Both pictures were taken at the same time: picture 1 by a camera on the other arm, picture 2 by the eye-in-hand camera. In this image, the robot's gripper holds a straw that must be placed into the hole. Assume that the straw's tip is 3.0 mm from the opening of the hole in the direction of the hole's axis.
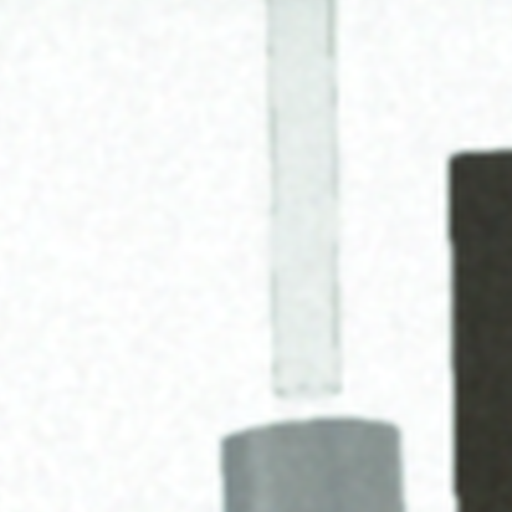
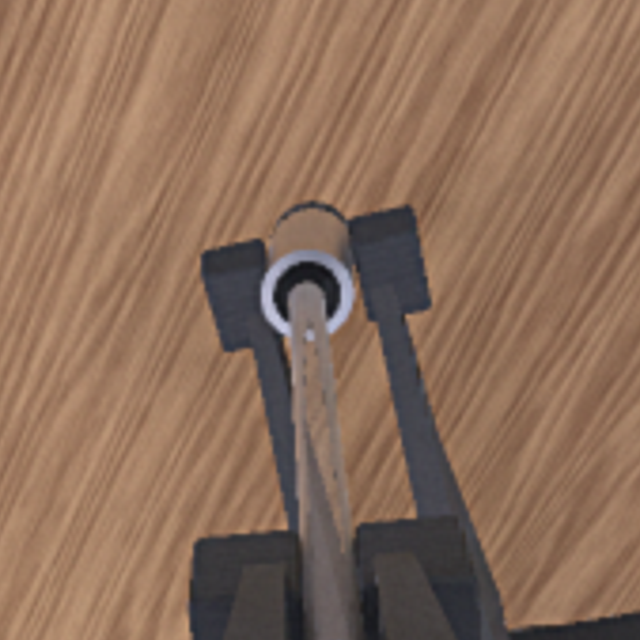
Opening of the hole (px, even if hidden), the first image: (310, 436)
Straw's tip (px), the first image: (307, 394)
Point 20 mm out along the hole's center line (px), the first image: (295, 156)
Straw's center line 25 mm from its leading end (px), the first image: (301, 41)
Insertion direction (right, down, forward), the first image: [0.04, 1.00, -0.08]
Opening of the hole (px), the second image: (307, 295)
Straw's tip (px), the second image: (306, 300)
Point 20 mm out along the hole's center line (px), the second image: (304, 329)
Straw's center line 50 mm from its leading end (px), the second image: (315, 404)
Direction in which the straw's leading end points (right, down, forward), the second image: [0.10, -0.39, 0.91]
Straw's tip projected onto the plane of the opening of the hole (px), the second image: (306, 295)
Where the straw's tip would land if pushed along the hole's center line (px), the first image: (309, 436)
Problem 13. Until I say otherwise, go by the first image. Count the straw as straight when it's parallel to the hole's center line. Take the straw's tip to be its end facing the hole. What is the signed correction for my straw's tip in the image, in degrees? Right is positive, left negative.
2°
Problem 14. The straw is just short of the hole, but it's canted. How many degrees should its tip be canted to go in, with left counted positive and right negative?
-2°
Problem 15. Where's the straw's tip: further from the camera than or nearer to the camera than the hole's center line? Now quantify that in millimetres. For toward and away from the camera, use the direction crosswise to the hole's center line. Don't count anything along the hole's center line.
0.0 mm
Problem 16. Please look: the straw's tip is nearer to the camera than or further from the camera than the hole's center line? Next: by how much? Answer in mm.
0.0 mm
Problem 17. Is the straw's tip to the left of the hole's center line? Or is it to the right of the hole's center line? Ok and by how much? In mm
0.0 mm
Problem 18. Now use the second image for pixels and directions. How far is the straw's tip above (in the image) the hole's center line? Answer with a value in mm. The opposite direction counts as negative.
0.0
